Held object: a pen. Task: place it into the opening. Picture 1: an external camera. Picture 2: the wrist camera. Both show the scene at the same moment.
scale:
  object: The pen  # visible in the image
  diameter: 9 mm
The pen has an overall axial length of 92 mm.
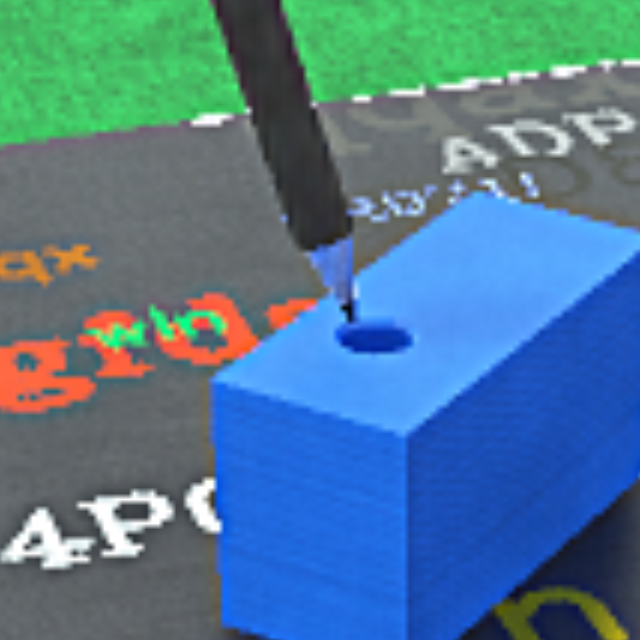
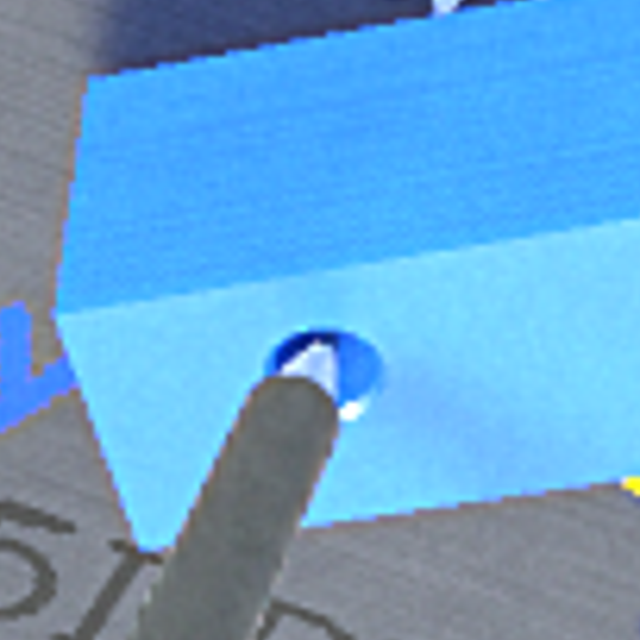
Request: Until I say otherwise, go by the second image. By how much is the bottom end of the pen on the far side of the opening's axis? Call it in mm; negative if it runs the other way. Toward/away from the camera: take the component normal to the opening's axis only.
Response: -5.0

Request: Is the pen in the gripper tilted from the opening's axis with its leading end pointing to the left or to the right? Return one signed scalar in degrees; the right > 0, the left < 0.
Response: +13.1

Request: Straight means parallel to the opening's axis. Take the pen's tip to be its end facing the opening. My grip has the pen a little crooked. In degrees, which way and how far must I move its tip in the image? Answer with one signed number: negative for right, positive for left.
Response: 13.1°

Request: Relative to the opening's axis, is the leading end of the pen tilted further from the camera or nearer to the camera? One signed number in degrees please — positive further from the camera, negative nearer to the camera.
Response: +9.8

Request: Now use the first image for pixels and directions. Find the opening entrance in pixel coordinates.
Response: [376, 335]

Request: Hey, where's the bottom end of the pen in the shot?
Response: [353, 320]

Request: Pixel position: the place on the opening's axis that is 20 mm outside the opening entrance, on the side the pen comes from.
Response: [374, 200]

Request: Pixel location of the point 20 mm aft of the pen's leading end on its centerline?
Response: [310, 194]

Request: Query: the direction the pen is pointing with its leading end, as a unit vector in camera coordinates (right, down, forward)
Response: [0.27, 0.71, 0.66]

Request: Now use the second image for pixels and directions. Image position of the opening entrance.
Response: [324, 375]

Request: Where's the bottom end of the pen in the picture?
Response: [329, 337]

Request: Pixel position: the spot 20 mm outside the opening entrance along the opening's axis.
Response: [322, 527]

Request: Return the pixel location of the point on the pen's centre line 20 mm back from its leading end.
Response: [276, 452]

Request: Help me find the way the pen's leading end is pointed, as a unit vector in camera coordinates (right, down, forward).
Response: [0.29, -0.39, 0.87]

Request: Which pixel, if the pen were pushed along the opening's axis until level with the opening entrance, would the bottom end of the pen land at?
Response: [329, 335]

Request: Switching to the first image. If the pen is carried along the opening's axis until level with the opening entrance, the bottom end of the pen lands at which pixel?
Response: [353, 322]
